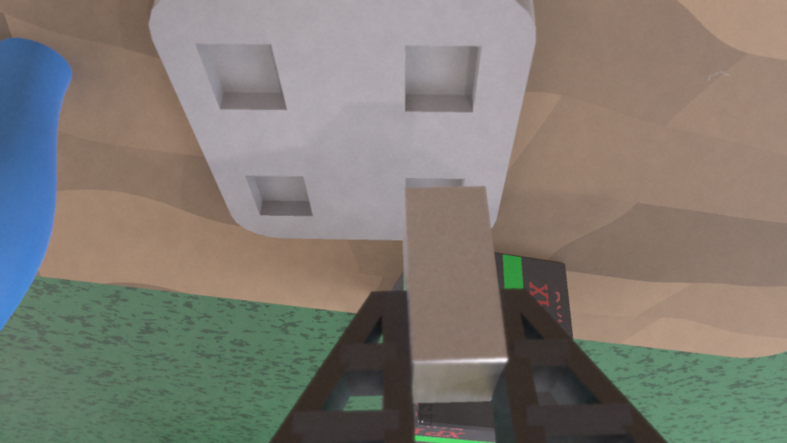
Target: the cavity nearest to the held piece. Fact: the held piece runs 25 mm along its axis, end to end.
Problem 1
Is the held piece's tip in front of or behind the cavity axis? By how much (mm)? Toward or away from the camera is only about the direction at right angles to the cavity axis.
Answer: 0.1 mm in front
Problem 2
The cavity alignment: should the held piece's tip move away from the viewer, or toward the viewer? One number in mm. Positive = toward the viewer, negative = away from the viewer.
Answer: -0.1
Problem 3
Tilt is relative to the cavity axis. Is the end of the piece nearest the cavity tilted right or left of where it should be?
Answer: left
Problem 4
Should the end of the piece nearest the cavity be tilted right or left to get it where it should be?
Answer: right
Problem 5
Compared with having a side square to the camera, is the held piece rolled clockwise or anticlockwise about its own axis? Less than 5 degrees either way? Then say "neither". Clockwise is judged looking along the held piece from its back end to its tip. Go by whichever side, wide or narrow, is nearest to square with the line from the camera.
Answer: Clockwise
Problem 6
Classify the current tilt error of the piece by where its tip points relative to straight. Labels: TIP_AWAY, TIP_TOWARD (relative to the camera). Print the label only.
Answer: TIP_AWAY
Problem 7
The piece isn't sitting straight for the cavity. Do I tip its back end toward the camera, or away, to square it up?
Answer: Away
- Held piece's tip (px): (441, 215)
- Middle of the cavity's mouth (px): (440, 80)
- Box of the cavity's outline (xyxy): [404, 45, 481, 112]
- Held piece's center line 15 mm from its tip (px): (449, 310)
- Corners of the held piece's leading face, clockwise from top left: (404, 186), (485, 184), (473, 241), (402, 243)
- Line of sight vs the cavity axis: 48 degrees
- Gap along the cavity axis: 25.8 mm
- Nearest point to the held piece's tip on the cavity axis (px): (441, 216)
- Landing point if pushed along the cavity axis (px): (440, 80)
